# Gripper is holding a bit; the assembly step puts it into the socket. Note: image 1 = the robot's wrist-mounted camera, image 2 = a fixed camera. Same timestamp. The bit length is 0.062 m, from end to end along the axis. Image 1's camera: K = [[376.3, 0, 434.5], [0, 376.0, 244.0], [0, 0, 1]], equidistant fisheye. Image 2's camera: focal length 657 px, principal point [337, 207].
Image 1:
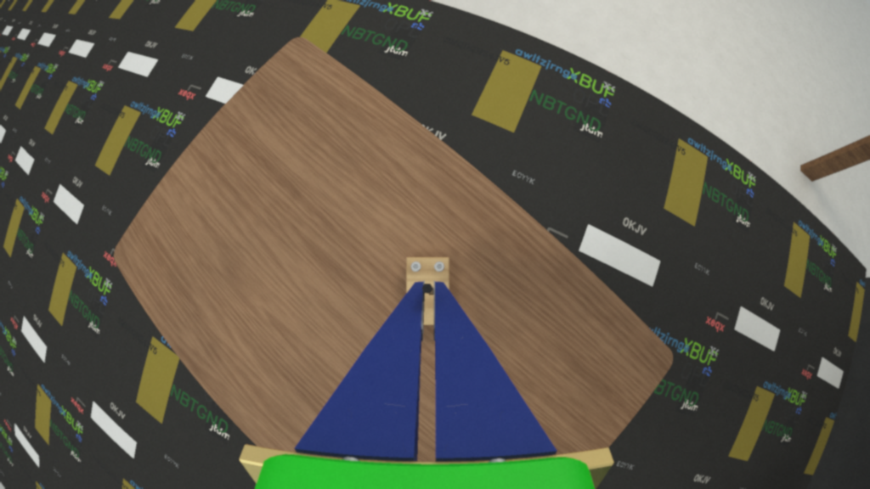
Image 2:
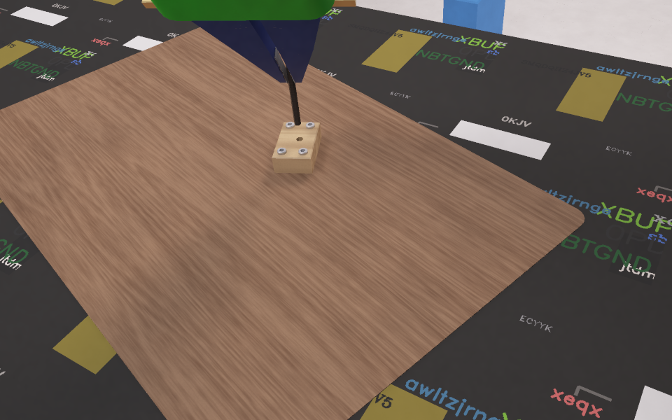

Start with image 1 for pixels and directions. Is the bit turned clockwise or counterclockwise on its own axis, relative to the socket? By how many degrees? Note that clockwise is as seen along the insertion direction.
Hard to tell from this view: probably between 21° clockwise and 11° counterclockwise. A closer look or another angle would help.
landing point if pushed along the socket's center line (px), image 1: [431, 290]
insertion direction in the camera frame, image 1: [0.00, 0.13, 0.99]
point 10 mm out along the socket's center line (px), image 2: [297, 126]
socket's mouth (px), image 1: [431, 291]
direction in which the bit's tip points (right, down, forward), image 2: [0.08, 0.75, 0.66]
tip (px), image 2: [297, 124]
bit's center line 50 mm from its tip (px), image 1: [428, 288]
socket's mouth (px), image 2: [299, 139]
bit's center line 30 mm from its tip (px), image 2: [291, 82]
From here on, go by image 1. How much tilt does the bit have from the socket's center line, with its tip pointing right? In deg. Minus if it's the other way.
0
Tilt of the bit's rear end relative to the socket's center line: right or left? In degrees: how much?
0°
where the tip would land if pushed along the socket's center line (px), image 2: [299, 138]
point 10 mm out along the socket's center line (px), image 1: [430, 290]
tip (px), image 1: [430, 290]
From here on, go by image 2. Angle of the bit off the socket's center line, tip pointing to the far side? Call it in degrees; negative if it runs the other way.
0
